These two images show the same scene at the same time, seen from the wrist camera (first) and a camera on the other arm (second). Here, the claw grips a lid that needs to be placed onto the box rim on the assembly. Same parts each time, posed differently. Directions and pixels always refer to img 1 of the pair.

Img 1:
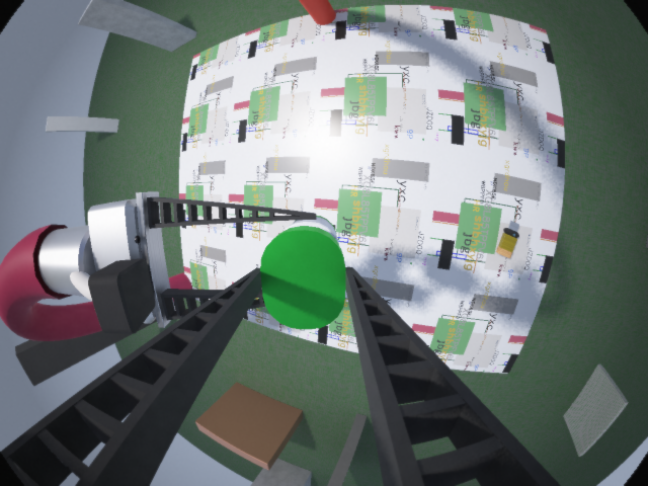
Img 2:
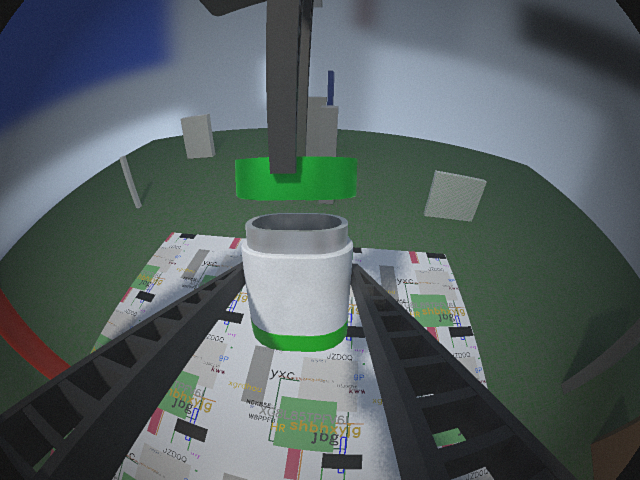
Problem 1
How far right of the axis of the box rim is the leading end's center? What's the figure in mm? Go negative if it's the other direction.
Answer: 0

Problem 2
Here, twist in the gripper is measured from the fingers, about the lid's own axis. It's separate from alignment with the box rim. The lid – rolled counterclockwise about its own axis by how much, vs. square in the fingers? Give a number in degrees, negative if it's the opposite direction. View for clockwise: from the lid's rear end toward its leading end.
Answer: 0

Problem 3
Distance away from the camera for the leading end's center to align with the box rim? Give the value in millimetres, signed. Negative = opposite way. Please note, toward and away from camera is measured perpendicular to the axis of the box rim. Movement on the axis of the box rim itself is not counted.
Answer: 0

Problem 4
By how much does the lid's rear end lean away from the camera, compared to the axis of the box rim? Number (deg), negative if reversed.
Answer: 0
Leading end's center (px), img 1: [305, 273]

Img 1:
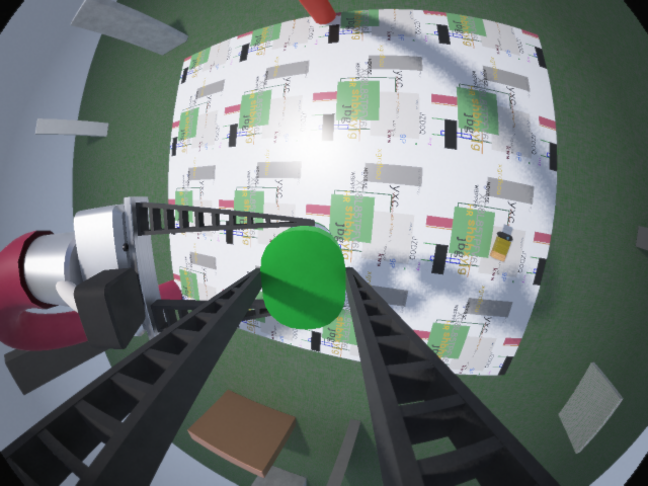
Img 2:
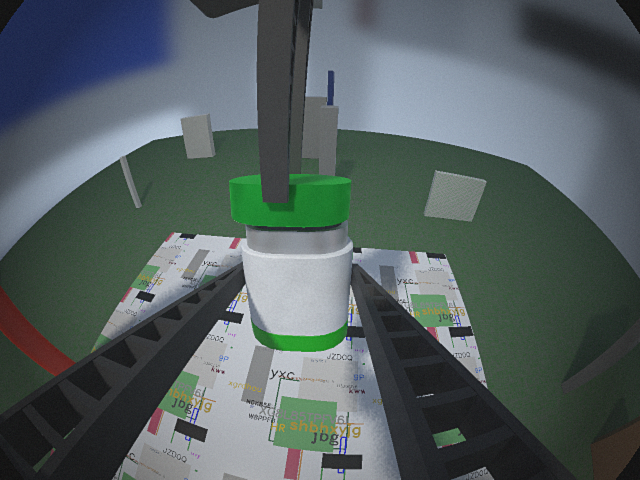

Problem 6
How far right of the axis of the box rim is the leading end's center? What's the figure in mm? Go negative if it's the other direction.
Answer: -1

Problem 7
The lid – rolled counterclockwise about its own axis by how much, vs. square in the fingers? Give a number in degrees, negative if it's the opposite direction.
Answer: 0

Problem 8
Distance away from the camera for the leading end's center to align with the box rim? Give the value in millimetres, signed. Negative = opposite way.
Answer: +2

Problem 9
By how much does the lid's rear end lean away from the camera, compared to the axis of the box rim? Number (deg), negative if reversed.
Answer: +2
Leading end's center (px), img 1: [305, 273]

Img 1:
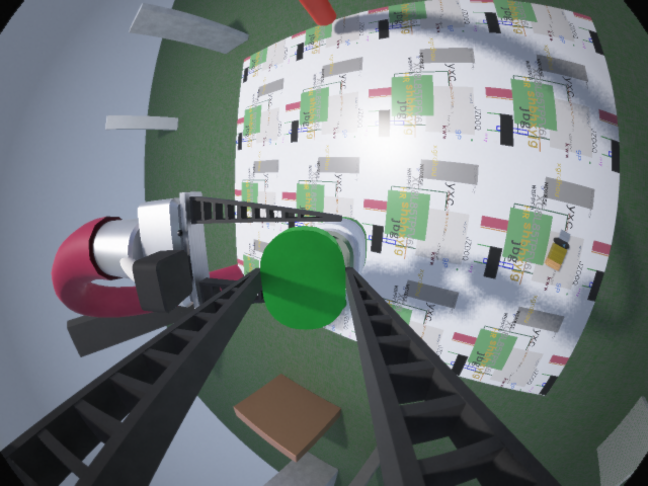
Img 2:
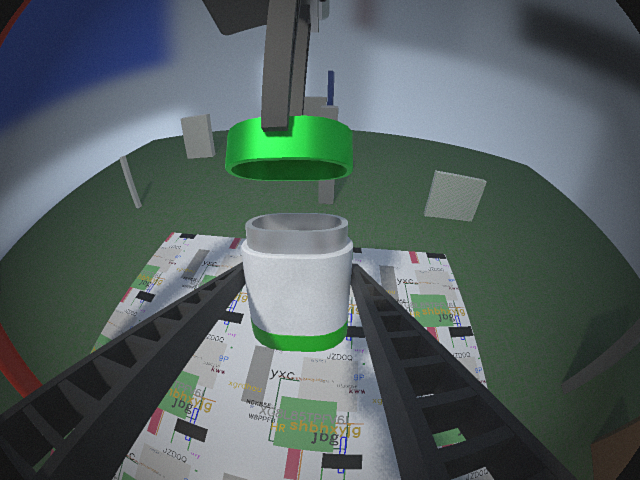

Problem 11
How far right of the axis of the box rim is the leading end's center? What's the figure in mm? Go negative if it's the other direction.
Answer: -5

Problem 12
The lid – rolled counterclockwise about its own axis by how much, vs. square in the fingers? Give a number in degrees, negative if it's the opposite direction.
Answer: +2

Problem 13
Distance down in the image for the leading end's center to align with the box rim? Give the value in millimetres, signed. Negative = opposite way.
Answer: +2
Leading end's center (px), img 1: [305, 273]

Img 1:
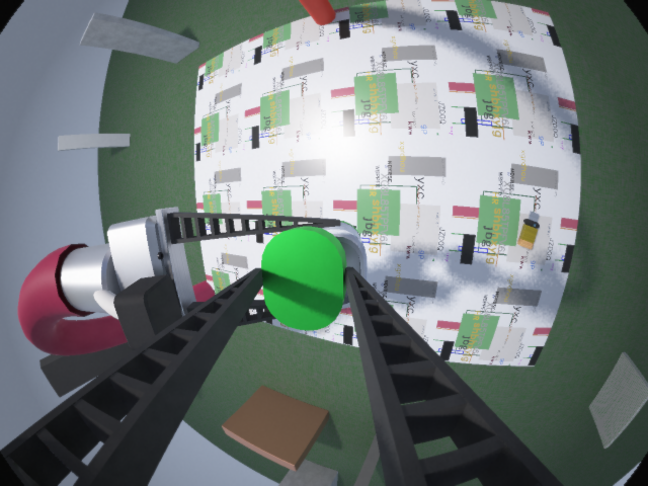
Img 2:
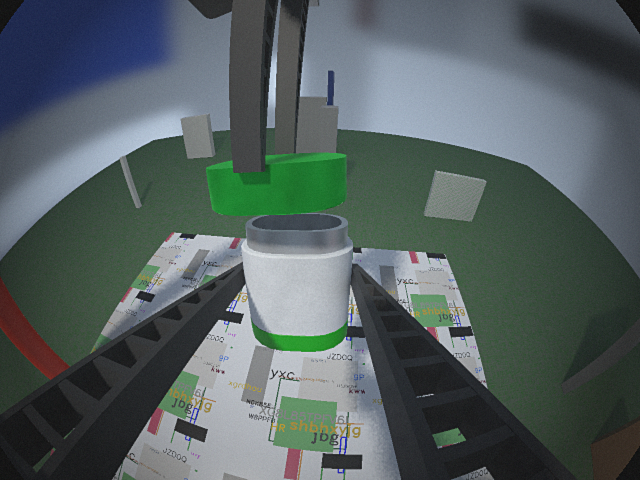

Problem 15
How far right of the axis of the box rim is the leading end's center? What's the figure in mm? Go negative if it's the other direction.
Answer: -13

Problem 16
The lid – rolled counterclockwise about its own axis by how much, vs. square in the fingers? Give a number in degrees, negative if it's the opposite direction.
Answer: 0

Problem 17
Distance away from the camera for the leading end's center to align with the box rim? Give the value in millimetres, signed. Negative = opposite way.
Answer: +1

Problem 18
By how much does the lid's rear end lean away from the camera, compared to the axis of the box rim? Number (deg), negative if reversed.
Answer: 0
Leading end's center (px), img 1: [308, 274]

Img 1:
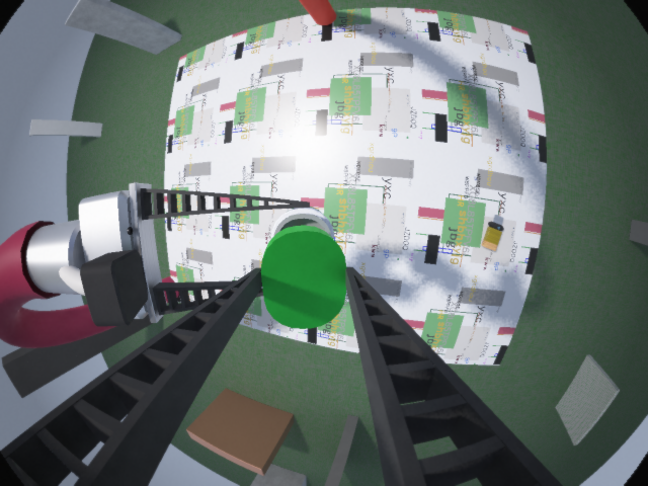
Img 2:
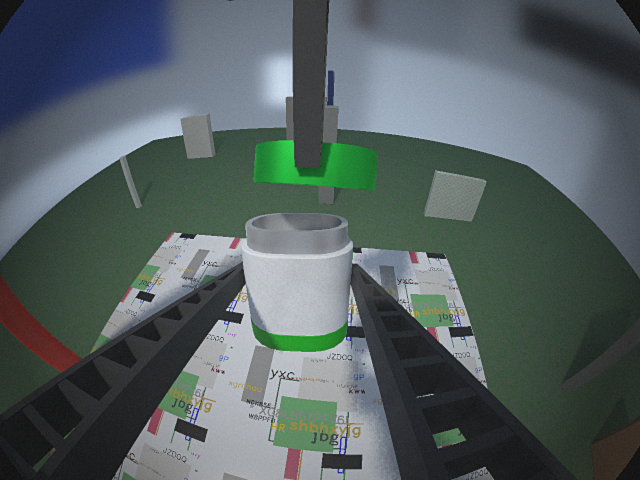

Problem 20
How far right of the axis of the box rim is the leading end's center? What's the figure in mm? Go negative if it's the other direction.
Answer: 0

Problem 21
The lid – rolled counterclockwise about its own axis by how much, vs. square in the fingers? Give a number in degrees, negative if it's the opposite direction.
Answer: 0

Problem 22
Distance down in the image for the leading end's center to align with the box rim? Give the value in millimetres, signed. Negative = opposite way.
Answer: -7

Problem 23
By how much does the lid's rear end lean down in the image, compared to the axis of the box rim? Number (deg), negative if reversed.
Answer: +3
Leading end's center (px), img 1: [302, 272]
